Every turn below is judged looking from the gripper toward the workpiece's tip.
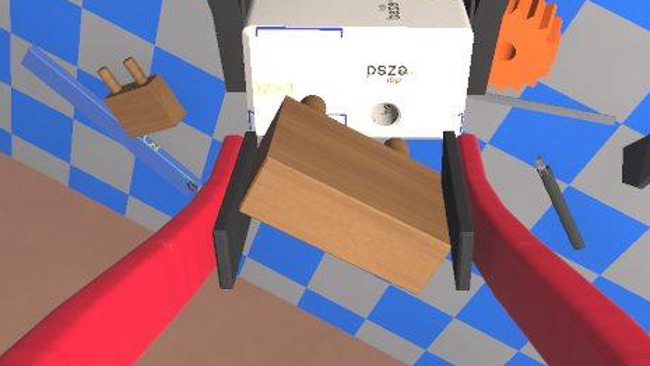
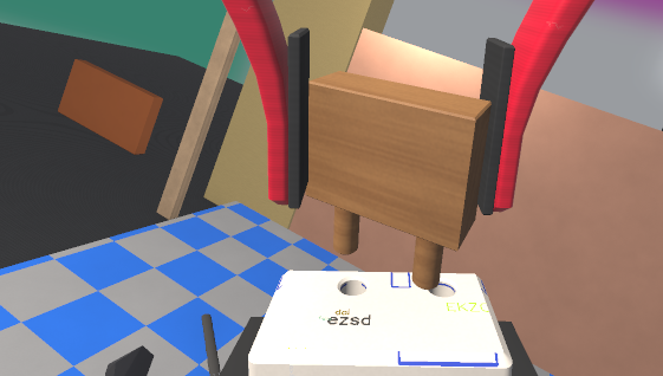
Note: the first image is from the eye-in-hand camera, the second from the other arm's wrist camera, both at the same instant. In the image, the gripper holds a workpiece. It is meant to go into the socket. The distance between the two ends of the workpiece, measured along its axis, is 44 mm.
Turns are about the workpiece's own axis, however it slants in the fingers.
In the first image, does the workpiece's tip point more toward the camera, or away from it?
away
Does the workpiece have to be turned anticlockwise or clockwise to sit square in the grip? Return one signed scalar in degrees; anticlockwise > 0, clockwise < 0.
29
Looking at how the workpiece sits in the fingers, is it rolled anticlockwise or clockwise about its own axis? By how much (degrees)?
clockwise, 29°
